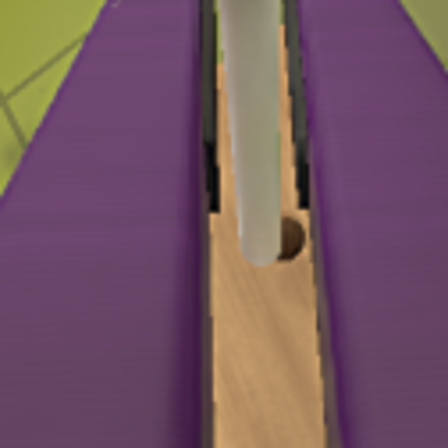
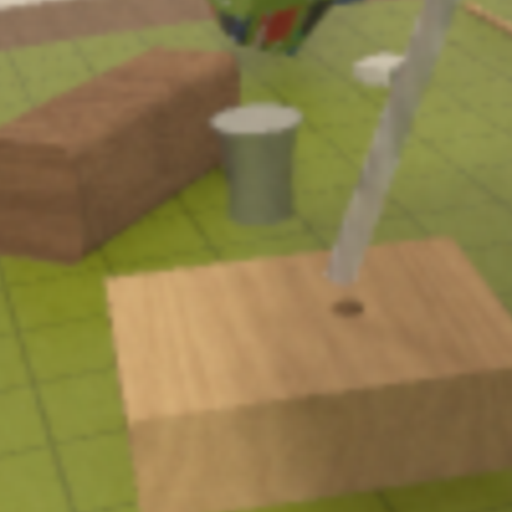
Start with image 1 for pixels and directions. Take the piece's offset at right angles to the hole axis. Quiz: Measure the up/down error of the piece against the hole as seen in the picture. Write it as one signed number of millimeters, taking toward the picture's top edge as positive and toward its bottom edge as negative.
-3.1 mm

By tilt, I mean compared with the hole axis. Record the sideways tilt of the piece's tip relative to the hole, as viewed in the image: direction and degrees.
Left, 20°
